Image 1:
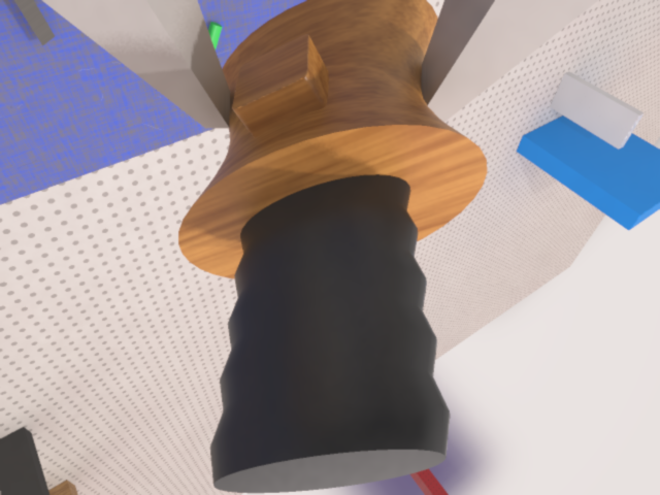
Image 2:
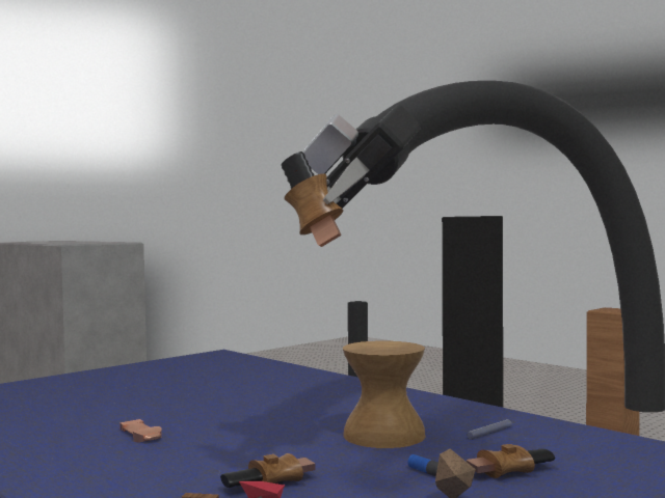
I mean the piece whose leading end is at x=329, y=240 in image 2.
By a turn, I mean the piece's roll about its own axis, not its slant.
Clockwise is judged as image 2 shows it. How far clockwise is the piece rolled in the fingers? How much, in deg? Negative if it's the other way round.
27

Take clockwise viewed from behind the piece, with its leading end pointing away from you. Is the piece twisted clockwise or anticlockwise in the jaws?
anticlockwise
